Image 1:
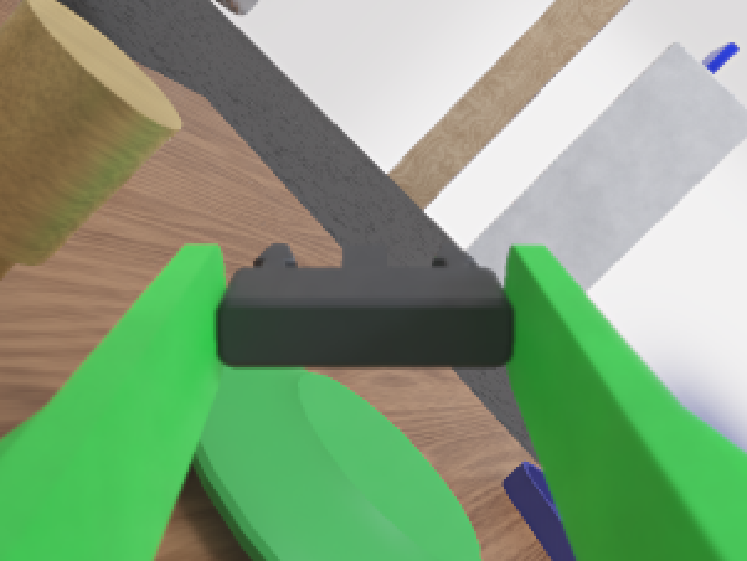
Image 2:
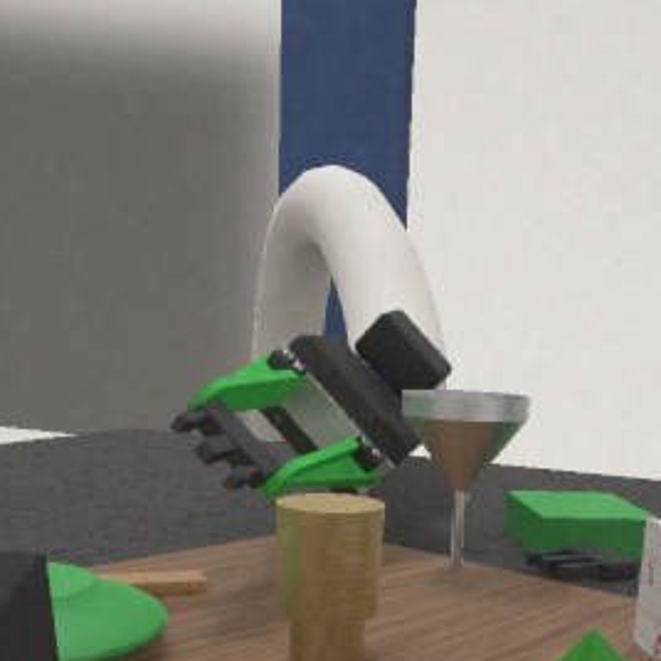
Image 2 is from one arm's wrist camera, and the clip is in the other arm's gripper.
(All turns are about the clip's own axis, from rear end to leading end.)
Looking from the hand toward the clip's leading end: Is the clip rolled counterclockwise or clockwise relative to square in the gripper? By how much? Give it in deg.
0 deg

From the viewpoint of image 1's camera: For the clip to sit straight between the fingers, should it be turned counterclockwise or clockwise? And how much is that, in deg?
0 deg
